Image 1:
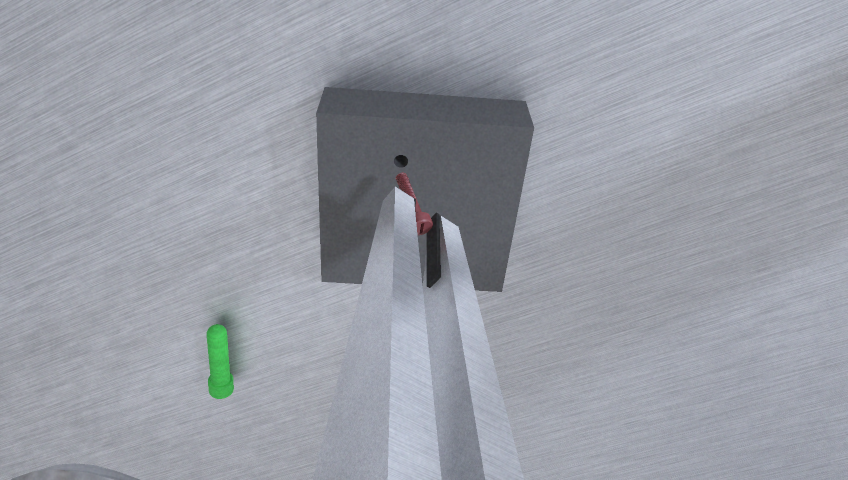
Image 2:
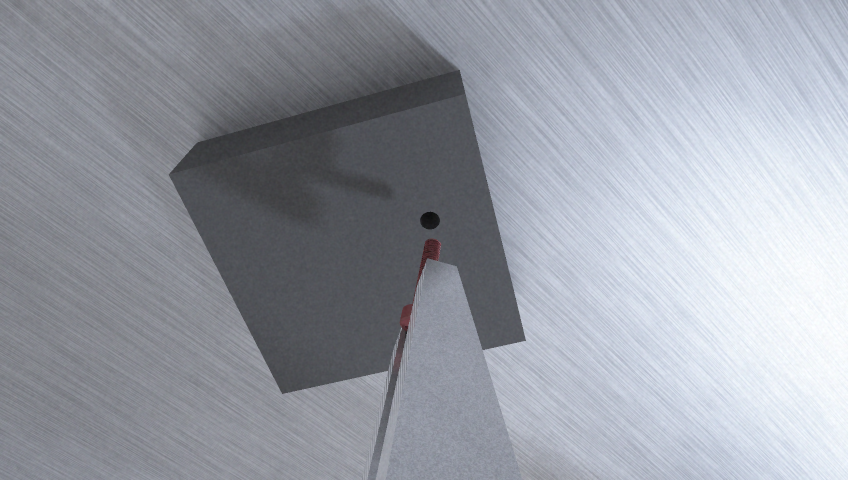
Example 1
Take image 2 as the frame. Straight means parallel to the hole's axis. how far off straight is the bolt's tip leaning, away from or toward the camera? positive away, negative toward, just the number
-23°
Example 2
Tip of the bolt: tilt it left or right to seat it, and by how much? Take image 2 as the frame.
Left by 11°
